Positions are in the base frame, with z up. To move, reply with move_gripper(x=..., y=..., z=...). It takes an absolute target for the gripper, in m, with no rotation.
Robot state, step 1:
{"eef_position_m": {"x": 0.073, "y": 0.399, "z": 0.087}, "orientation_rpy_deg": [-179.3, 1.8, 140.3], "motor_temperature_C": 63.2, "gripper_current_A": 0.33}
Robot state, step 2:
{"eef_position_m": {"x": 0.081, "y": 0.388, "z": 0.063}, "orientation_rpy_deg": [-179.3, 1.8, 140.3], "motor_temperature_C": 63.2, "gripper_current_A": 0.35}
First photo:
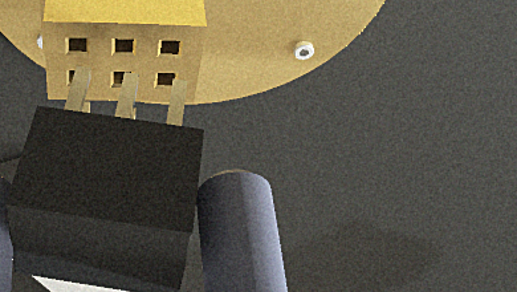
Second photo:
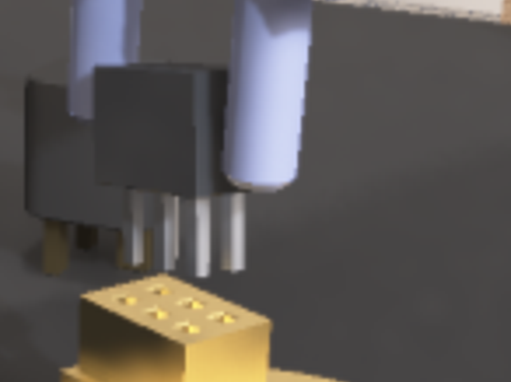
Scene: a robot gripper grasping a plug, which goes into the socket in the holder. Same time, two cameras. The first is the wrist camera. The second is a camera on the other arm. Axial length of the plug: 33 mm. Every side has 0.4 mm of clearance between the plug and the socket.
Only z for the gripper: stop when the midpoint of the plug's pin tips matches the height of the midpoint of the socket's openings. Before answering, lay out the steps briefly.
Now at {"x": 0.081, "y": 0.388, "z": 0.063}
Move by {"x": 0.000, "y": 0.000, "z": -0.008}
x: 0.081 + 0.000 = 0.081
y: 0.388 + 0.000 = 0.388
z: 0.063 - 0.008 = 0.055
So: move_gripper(x=0.081, y=0.388, z=0.055)

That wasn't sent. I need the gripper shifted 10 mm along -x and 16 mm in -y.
move_gripper(x=0.071, y=0.372, z=0.063)

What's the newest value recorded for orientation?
[-179.3, 1.8, 140.3]

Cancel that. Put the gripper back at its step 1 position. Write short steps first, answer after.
Now at {"x": 0.081, "y": 0.388, "z": 0.063}
Move by {"x": -0.008, "y": 0.011, "z": 0.024}
x: 0.081 - 0.008 = 0.073
y: 0.388 + 0.011 = 0.399
z: 0.063 + 0.024 = 0.087
So: move_gripper(x=0.073, y=0.399, z=0.087)
